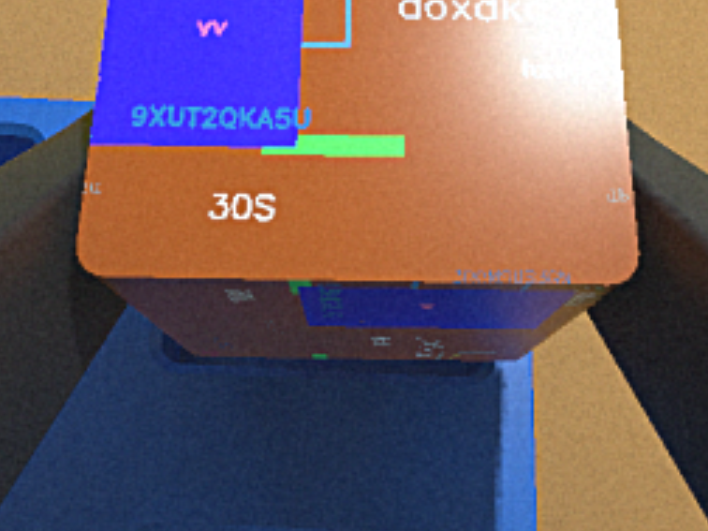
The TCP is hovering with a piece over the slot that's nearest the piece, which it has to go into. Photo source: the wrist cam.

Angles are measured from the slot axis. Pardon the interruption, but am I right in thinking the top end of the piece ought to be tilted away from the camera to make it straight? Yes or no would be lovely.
Yes

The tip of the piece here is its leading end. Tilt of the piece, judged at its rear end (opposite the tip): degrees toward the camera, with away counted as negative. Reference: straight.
2°

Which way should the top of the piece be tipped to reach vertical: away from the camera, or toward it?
away

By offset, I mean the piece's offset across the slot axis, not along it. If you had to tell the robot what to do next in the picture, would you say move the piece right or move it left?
I'd say move it left.

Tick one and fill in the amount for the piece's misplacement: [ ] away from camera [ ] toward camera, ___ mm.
Toward camera, 0.8 mm

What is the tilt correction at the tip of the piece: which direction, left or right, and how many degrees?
Left, 2°

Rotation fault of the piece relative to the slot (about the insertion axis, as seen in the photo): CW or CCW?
CCW

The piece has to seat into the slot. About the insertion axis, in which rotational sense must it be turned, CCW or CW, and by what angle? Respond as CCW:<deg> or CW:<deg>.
CW:2
